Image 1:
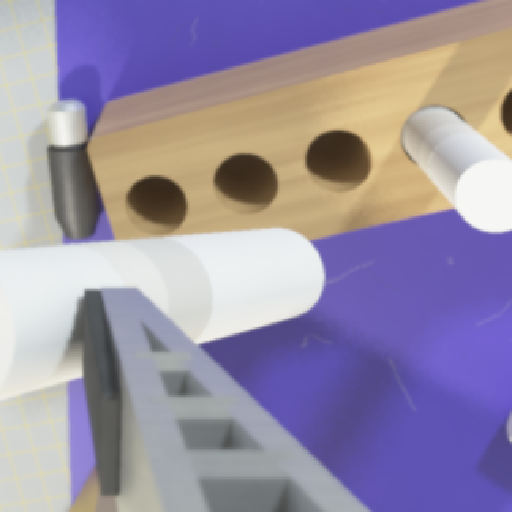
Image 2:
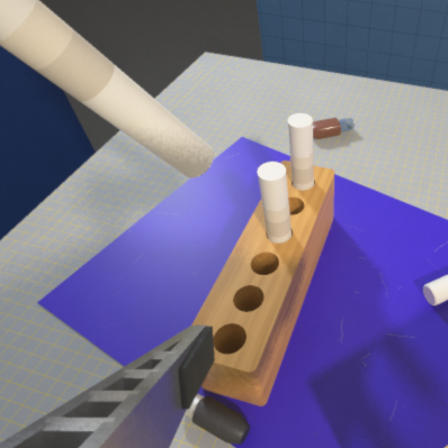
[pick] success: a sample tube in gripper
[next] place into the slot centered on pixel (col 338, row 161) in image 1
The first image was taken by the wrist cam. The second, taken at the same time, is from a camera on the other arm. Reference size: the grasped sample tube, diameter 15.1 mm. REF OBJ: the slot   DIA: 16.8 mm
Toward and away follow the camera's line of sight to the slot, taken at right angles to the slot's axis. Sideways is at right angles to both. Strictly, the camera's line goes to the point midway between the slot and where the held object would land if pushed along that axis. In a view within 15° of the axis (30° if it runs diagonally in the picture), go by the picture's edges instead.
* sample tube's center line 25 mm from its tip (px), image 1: [225, 282]
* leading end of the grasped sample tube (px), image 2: [199, 162]
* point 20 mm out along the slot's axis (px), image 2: [261, 242]
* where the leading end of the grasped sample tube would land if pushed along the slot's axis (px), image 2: [236, 288]
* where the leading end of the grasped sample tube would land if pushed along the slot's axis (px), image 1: [251, 146]
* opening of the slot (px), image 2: [265, 263]
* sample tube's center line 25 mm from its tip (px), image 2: [150, 124]

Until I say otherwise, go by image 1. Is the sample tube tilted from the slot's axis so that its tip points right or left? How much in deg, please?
17.6 degrees right

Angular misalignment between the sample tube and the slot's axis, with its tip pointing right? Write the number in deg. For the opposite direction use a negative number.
+17.6

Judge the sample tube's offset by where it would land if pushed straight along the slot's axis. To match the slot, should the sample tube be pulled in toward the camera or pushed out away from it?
Pushed out

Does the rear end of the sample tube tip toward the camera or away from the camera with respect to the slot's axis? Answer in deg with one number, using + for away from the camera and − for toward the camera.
-23.4

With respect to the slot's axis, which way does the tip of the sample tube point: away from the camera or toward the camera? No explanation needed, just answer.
away
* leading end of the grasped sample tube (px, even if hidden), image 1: [282, 272]

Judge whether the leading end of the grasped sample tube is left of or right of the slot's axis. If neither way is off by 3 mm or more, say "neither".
left

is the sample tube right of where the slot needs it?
no
